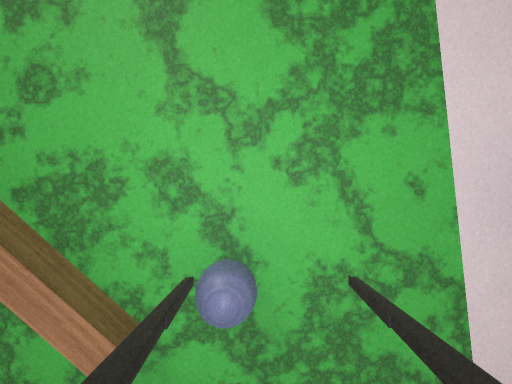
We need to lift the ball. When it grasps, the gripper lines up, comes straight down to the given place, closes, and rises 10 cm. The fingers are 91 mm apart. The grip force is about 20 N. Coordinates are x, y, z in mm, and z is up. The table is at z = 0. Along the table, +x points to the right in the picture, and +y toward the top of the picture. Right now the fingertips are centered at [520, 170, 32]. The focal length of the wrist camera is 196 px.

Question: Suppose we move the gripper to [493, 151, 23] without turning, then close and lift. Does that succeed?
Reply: Yes.

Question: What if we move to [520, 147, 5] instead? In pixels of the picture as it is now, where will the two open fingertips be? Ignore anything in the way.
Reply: [205, 292] and [329, 292]

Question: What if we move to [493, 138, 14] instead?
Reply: [162, 313] and [295, 313]
